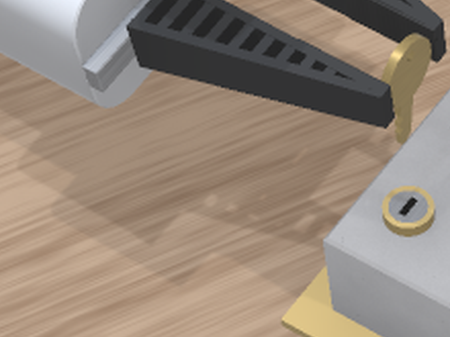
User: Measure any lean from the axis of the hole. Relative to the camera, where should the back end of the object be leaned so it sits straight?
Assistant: Toward the camera
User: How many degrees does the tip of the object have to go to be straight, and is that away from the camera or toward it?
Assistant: 8°, away from the camera
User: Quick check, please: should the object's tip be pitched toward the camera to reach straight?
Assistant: No
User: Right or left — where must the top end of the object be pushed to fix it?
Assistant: It must be pushed to the left.
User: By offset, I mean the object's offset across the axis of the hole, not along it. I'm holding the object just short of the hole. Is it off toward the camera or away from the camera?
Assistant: It's off away from the camera.
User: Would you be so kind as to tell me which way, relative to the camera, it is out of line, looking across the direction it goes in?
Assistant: Away from the camera
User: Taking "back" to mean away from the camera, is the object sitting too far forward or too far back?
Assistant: too far back
